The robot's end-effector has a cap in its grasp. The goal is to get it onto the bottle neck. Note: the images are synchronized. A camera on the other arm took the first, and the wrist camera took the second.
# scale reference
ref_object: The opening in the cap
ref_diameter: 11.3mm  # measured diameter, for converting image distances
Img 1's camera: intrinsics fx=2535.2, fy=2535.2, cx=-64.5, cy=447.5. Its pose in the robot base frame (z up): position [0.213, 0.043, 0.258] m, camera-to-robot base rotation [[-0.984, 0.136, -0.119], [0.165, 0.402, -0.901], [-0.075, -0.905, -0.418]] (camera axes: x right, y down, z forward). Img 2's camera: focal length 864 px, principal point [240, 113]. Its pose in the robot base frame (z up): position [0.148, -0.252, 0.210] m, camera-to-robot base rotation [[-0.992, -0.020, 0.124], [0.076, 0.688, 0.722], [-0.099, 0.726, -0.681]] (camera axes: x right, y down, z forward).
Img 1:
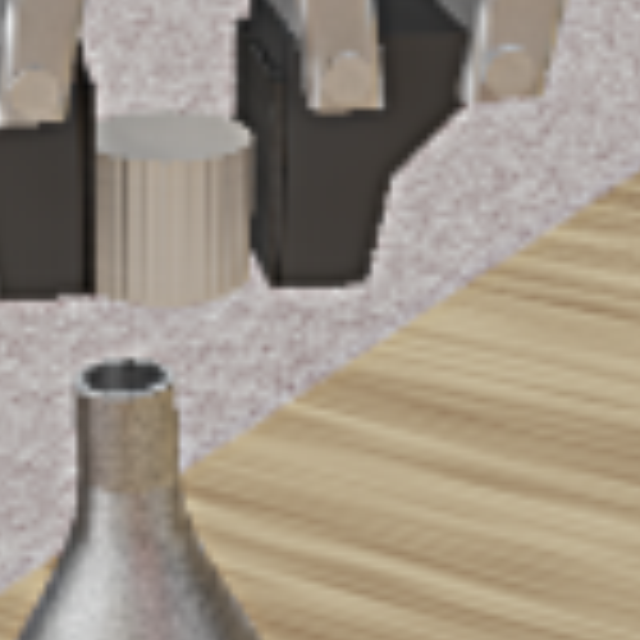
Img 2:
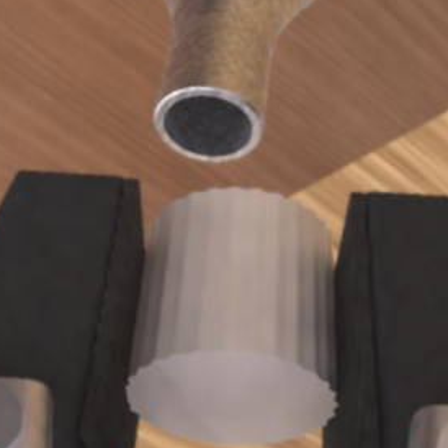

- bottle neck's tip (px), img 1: [124, 376]
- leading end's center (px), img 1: [165, 276]
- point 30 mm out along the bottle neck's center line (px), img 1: [110, 95]
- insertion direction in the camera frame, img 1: [0.07, 0.91, 0.42]
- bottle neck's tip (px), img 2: [208, 127]
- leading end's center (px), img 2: [239, 245]
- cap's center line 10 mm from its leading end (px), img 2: [233, 347]
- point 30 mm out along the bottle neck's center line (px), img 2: [157, 429]
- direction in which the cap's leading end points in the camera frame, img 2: [0.05, -0.73, 0.68]
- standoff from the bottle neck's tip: 11.5 mm
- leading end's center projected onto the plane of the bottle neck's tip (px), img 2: [251, 147]
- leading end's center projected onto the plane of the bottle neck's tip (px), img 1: [169, 382]
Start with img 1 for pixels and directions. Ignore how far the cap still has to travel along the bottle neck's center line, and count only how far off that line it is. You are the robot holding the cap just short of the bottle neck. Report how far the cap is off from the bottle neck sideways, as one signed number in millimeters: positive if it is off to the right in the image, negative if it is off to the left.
+4.6 mm
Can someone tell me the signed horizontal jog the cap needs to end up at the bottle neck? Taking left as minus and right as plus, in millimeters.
-4.6 mm
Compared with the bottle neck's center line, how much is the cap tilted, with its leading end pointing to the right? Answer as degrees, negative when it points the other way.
-3
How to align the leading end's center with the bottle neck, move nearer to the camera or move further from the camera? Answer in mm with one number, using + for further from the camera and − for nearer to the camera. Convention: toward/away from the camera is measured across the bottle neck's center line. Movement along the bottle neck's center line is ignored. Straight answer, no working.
+1.9
